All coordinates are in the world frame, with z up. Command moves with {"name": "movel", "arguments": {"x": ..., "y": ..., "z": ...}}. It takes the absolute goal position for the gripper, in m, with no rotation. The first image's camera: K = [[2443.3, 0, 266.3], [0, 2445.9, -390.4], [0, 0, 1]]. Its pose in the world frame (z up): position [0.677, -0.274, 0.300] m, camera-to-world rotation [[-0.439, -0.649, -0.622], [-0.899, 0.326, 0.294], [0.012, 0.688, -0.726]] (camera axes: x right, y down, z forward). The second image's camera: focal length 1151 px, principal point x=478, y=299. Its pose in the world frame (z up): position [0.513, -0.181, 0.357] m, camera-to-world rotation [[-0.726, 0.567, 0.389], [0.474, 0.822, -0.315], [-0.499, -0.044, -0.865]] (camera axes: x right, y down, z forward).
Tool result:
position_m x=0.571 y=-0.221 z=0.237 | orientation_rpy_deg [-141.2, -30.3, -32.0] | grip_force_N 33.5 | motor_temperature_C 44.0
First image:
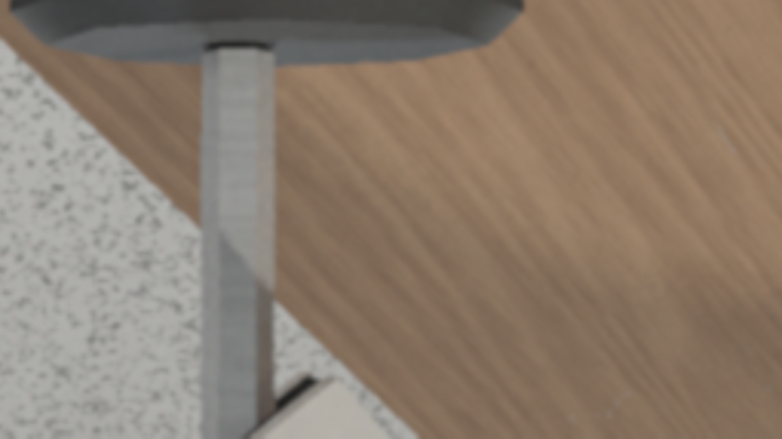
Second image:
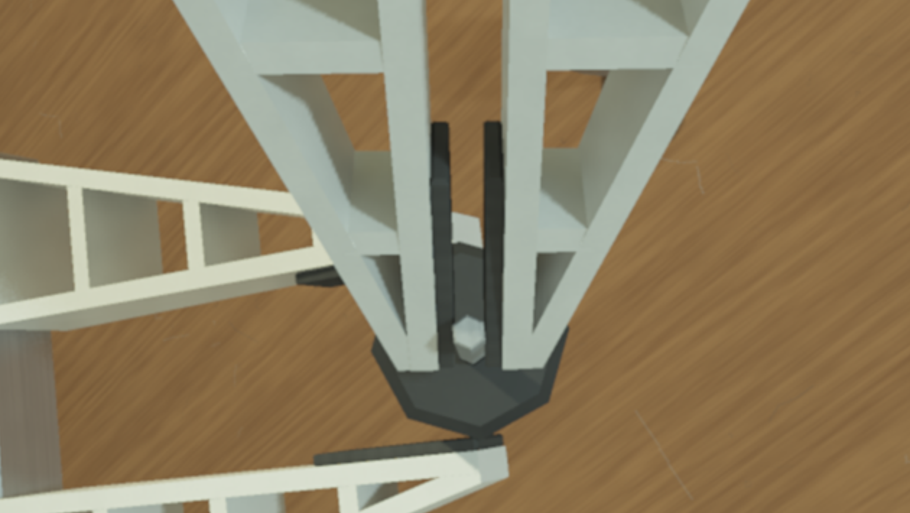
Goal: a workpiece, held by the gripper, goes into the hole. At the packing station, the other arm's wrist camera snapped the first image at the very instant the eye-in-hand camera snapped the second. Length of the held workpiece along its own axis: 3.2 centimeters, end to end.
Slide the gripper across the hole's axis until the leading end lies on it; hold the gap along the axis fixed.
{"name": "movel", "arguments": {"x": 0.571, "y": -0.221, "z": 0.237}}
